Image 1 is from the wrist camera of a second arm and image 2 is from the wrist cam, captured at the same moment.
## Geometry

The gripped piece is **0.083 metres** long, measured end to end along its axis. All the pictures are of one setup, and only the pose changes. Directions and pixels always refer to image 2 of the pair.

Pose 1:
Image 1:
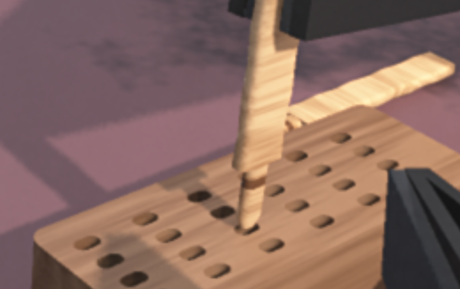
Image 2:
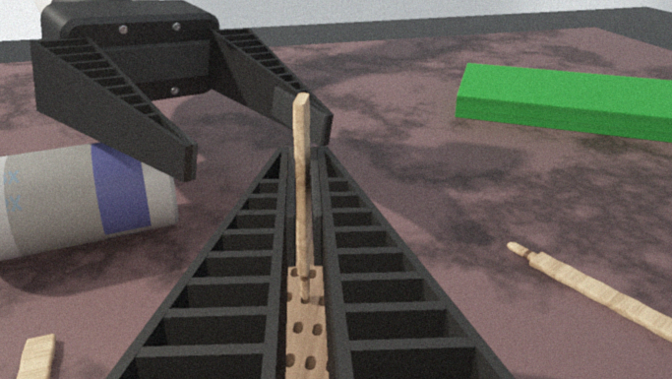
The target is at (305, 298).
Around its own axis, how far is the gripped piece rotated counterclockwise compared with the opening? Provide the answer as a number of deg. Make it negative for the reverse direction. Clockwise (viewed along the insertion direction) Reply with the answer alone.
0.0
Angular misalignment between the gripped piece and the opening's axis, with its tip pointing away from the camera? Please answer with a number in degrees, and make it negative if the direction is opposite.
+0.1
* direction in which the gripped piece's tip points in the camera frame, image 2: [0.01, 0.91, 0.41]
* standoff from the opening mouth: 0.8 mm

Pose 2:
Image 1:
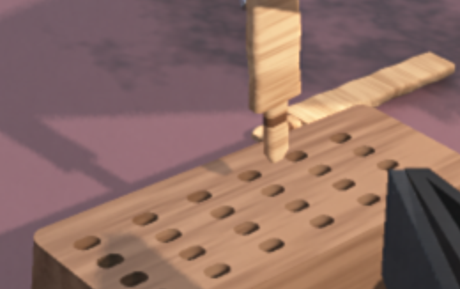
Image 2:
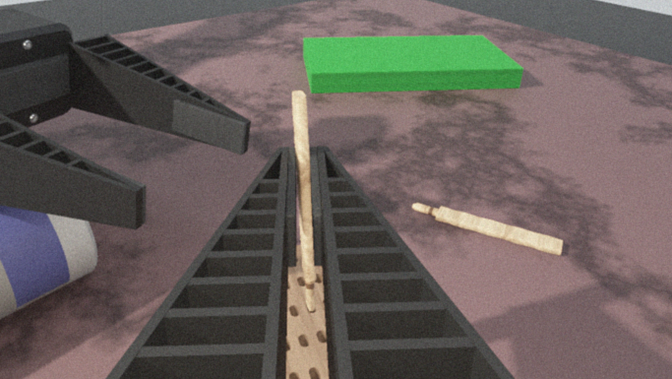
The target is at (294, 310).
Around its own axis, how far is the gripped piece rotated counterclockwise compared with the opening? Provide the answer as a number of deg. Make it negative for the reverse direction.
-6.4
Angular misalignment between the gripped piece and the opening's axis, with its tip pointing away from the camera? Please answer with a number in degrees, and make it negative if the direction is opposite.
-12.1
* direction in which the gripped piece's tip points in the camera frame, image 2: [0.05, 0.96, 0.27]
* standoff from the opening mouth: 11.1 mm
